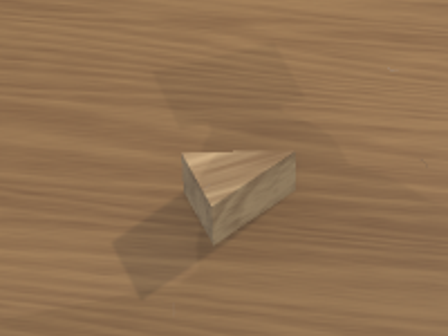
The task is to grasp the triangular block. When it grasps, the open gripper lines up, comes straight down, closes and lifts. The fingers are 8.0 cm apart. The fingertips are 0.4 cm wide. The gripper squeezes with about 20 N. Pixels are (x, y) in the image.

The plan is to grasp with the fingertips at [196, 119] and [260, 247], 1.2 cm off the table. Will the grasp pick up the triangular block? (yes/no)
yes
